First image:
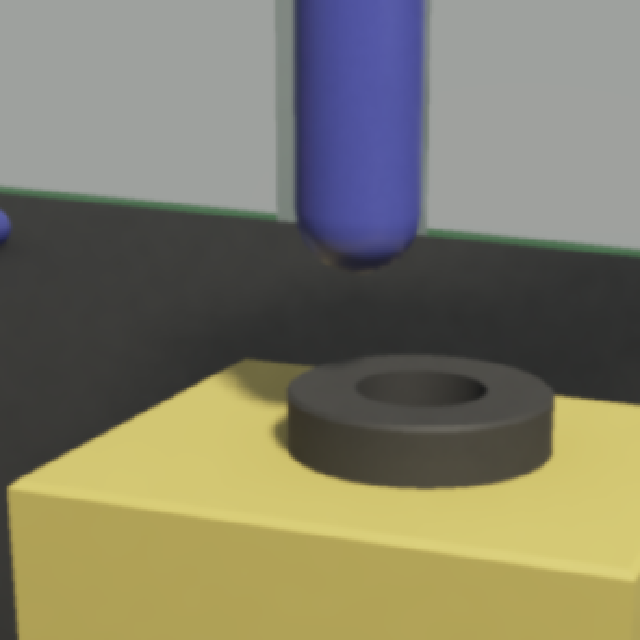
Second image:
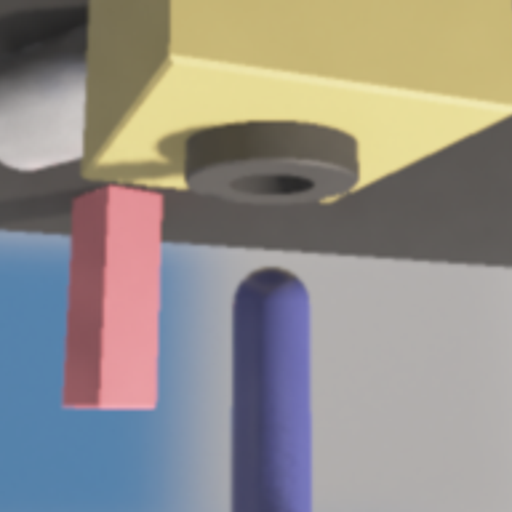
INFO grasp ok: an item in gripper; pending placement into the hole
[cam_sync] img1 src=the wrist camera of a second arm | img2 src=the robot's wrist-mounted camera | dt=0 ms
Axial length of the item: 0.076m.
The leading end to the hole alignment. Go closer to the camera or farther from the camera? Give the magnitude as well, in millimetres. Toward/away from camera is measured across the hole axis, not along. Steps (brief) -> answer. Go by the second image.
The second image: leading end at (271, 267), hole at (271, 185)
The first image: leading end at (357, 270), hole at (421, 388)
Let g be the gap along the axis, d the offset away from the second image's camera, and s the offset to the right in the second image
s ≈ -0.1 mm
In the second image it looks 12.2 mm out along the axis: 0.97 g + 0.24 d = 12.2
In the first image it looks -6.0 mm across the axis (right is positive): -1.0 d + 0.04 s = -6.0
Solving: g = 11.1 mm, d = 6.0 mm
So: 6.0 mm closer

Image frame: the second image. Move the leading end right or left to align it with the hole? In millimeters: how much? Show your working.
Leading end at (271, 267), hole at (271, 185)
Gap along the axis ≈ 11.1 mm
Pushed straight in, it lands at (271, 194)
Its miss has a component of 0.5 px left
Scale that way ≈ 6.77 px/mm
Offset = 0.5 / 6.77 = 0.1 mm
So: 0.1 mm right
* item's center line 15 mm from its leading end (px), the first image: (358, 103)
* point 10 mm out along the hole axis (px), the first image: (423, 283)
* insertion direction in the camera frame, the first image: [-0.04, 0.94, 0.34]
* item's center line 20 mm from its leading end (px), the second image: (271, 405)
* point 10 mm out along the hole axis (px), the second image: (271, 253)
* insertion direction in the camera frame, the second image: [0.00, -0.97, 0.23]
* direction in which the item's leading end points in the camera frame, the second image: [0.00, -0.97, 0.23]
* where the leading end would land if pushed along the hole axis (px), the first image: (356, 387)
